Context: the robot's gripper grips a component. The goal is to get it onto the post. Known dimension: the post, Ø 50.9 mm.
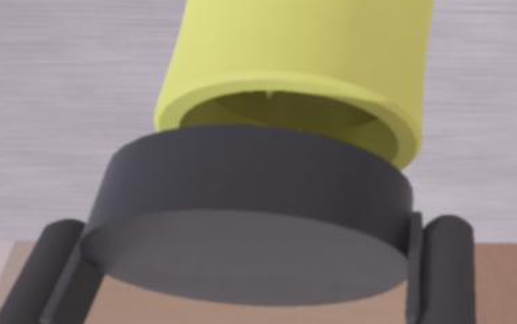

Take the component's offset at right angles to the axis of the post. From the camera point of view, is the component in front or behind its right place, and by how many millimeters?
Behind, 3.3 mm
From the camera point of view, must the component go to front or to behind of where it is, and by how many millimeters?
To front, 3.3 mm
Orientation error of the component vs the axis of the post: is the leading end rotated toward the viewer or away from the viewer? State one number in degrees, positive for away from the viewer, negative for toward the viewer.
0.1
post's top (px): (291, 143)
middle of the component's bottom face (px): (266, 190)
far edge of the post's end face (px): (281, 189)
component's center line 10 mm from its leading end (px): (255, 246)
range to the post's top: 13.6 cm
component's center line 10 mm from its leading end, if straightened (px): (255, 246)
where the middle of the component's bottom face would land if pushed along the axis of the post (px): (274, 148)
